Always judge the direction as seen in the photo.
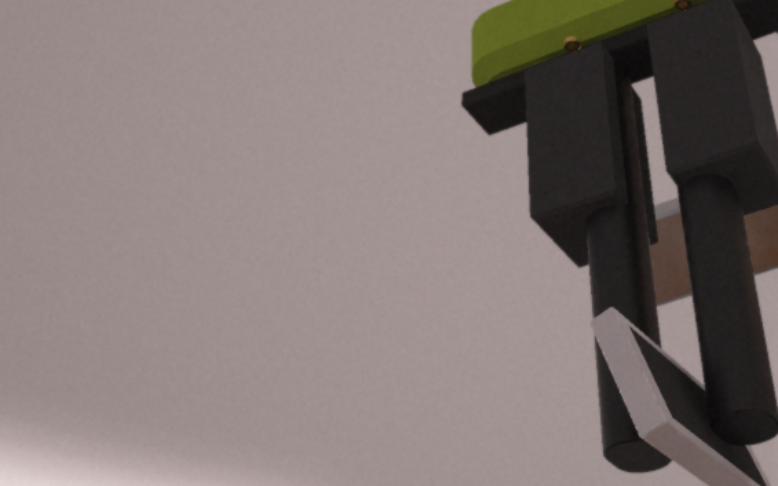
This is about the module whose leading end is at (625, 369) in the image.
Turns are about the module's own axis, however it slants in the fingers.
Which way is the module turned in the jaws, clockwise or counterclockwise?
counterclockwise
